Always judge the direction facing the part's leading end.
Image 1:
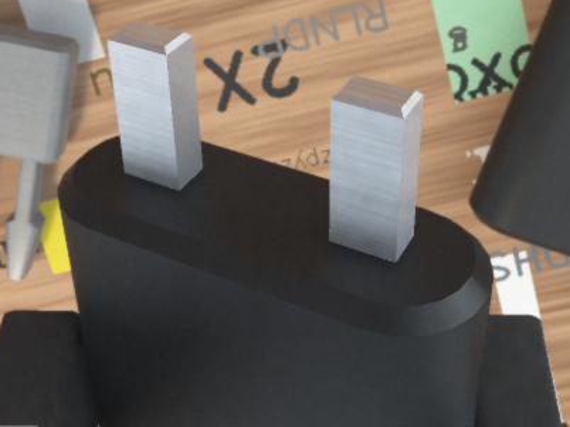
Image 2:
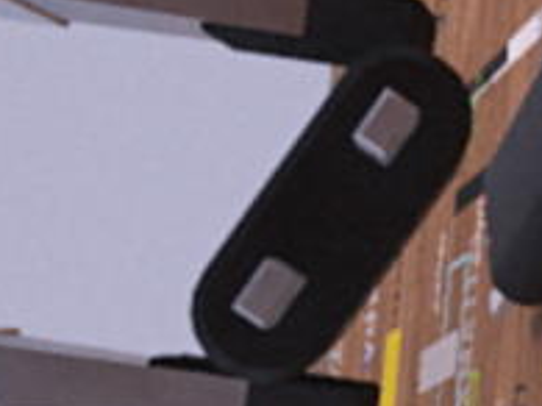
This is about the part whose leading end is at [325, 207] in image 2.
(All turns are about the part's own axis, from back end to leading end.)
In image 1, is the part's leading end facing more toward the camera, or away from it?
Toward
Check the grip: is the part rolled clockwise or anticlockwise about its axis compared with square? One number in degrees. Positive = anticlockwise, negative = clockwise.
-26
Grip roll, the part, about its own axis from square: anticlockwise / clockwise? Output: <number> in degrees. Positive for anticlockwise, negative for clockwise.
-26
